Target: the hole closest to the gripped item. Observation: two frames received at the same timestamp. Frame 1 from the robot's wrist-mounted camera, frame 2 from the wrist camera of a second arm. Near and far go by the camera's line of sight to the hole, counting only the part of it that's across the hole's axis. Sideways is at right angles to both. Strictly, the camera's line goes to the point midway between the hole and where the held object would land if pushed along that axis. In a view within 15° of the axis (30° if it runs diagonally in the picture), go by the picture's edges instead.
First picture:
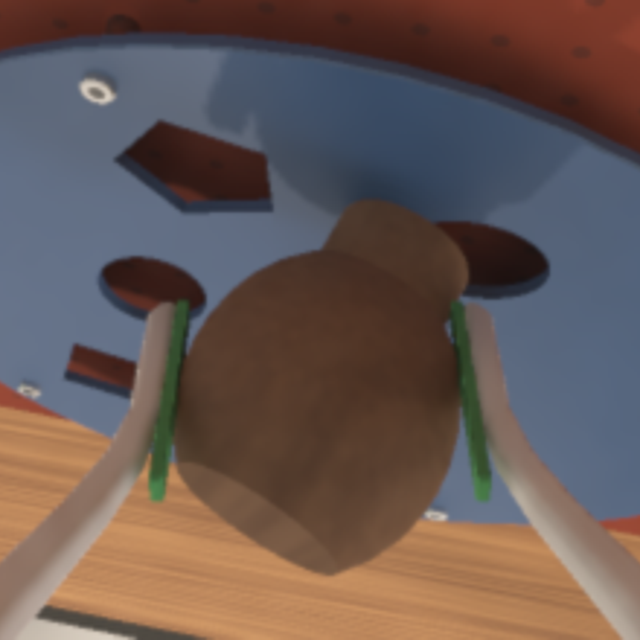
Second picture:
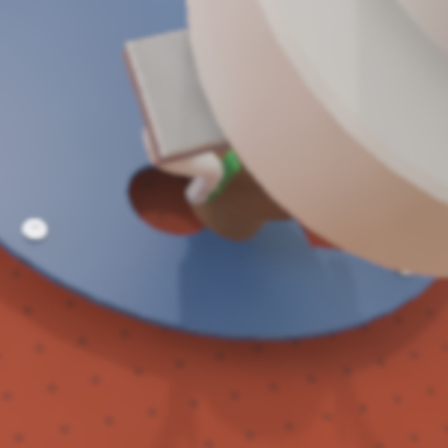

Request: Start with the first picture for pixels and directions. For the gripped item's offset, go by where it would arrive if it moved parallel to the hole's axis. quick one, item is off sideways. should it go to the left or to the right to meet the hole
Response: to the right
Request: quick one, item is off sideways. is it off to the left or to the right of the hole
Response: to the left
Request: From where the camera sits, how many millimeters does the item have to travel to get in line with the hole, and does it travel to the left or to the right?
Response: 10 mm, to the right
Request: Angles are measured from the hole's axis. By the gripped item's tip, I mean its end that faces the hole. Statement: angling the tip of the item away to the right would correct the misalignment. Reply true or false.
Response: false
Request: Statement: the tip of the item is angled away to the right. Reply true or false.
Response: true
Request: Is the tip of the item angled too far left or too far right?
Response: Too far right
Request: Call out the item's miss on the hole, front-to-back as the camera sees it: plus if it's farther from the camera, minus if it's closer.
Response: -8 mm
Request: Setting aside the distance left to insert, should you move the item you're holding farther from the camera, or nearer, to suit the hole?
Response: Farther
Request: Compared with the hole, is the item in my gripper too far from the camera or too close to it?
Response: It's too close to the camera.
